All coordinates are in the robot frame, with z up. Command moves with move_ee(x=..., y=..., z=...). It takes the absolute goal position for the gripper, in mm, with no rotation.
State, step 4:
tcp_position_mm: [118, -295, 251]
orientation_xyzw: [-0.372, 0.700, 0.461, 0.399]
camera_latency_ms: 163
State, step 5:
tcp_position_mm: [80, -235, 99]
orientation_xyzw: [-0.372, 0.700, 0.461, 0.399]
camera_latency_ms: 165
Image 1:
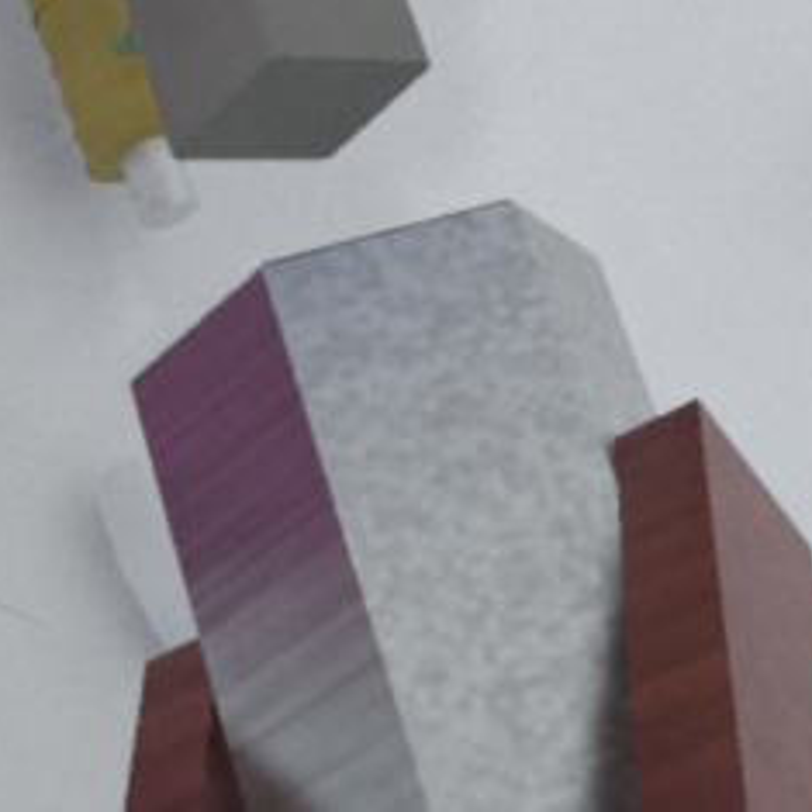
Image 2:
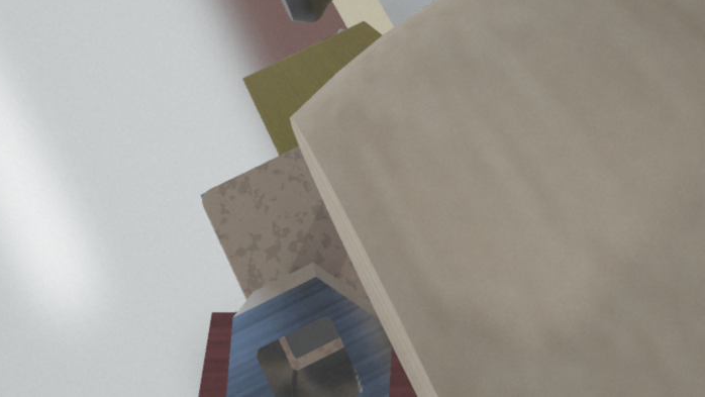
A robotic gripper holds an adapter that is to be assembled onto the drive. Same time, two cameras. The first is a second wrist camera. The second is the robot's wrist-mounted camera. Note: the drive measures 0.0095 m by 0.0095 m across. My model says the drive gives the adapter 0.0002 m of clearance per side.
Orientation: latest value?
[-0.372, 0.700, 0.461, 0.399]
